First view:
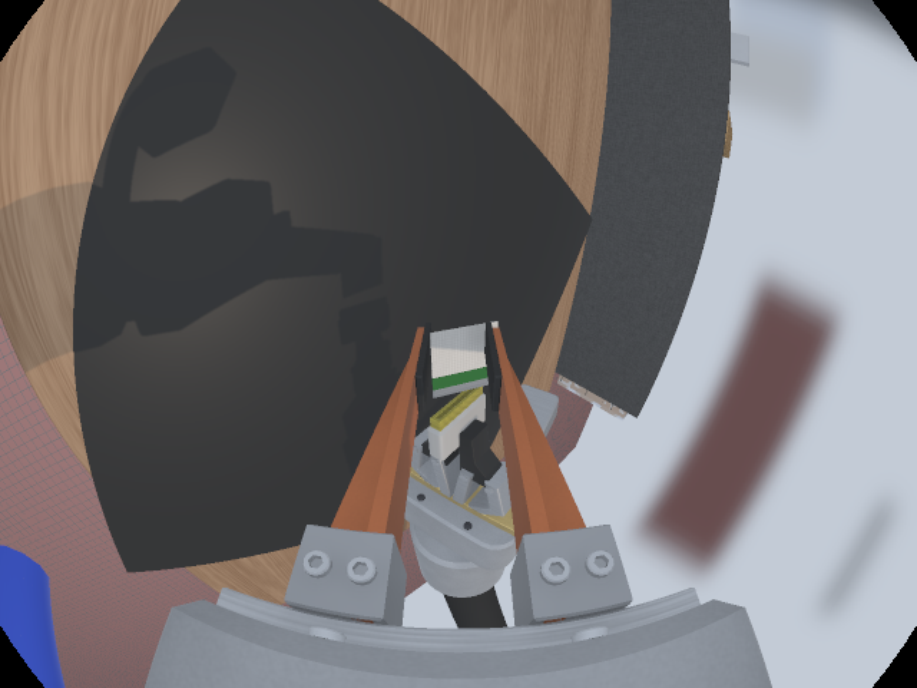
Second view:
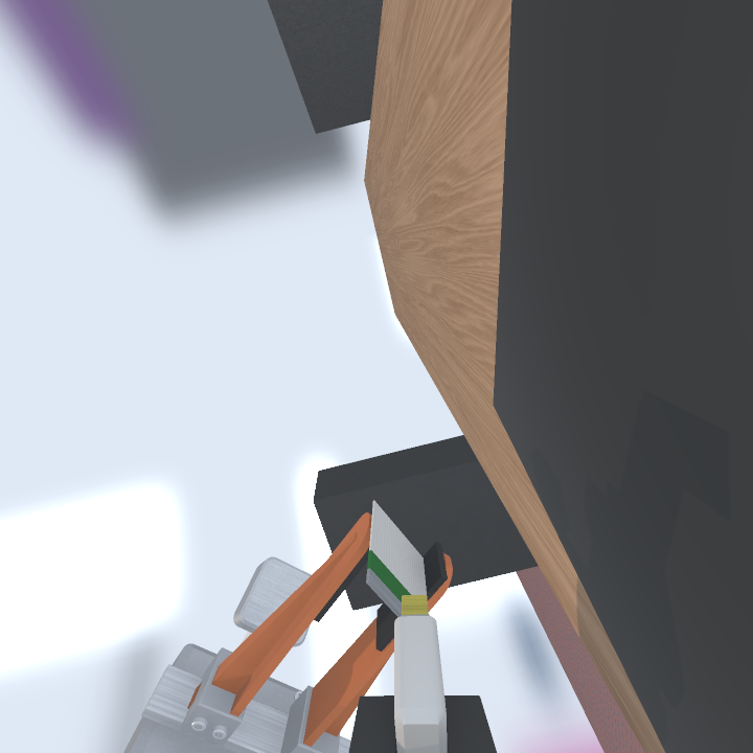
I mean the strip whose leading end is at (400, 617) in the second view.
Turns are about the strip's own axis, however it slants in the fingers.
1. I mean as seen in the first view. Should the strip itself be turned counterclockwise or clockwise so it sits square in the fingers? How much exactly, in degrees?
22 deg clockwise

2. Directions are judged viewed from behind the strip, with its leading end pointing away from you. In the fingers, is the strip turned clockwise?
No
